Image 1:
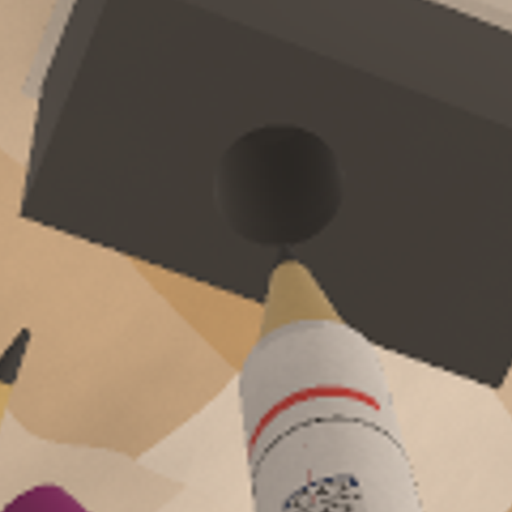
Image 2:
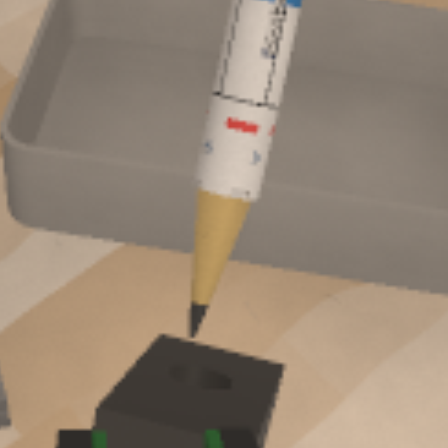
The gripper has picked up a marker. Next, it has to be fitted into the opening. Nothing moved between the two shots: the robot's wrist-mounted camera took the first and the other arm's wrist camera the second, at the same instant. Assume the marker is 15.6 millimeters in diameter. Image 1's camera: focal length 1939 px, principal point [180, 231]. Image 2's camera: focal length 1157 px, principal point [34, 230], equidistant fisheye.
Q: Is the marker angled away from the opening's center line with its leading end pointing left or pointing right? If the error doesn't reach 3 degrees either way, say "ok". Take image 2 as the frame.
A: ok

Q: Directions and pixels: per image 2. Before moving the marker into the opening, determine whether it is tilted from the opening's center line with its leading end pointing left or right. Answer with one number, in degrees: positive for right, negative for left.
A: -0.9

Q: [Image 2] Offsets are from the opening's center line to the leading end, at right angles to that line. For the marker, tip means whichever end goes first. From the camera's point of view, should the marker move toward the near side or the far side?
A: Toward the far side.

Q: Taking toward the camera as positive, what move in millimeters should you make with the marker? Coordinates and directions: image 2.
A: -1.5 mm

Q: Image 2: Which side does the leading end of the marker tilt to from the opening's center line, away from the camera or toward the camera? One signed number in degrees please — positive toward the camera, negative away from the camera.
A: -1.1
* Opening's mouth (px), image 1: [278, 186]
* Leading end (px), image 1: [284, 249]
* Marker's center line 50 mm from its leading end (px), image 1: [324, 446]
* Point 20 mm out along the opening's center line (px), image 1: [287, 250]
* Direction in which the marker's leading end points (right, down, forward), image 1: [-0.03, -0.39, 0.92]
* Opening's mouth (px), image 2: [200, 377]
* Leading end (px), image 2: [191, 337]
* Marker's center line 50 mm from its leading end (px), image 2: [238, 134]
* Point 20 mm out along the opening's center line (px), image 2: [218, 299]
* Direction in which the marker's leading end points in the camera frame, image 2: [-0.19, 0.96, 0.22]
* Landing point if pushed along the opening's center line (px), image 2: [183, 375]
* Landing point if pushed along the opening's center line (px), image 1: [279, 218]

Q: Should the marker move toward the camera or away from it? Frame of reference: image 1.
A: toward

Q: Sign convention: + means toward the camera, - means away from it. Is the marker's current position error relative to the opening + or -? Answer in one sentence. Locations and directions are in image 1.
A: The error is -.
